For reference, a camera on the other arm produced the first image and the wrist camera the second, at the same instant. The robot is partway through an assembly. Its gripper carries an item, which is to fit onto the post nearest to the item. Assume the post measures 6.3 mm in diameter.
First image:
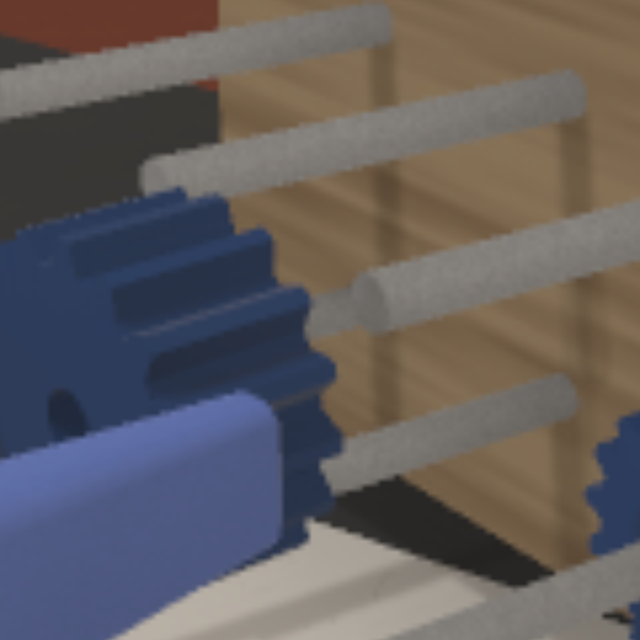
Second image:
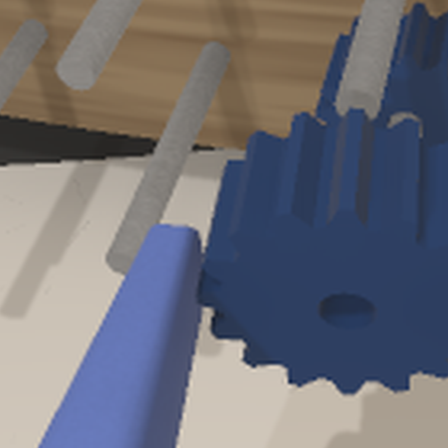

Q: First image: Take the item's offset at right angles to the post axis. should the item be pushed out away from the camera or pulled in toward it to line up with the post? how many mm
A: pushed out away from the camera, 2.1 mm
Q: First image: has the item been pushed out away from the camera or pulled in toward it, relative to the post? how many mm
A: pulled in toward the camera, 2.1 mm
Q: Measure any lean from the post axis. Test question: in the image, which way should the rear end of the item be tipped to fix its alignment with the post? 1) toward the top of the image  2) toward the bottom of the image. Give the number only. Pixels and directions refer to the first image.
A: 1
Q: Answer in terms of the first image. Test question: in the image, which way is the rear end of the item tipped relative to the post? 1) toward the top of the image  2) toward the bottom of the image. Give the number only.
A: 2
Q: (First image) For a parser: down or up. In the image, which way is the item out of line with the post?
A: down
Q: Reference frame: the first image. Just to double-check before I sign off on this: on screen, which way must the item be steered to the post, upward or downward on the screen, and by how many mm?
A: Upward, 2.6 mm
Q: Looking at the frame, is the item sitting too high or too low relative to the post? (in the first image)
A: Too low
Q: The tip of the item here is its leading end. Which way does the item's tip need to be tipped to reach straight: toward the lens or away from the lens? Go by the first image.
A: Toward the lens, by 5.3°.
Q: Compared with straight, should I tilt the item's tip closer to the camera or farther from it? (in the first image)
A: Closer to the camera.
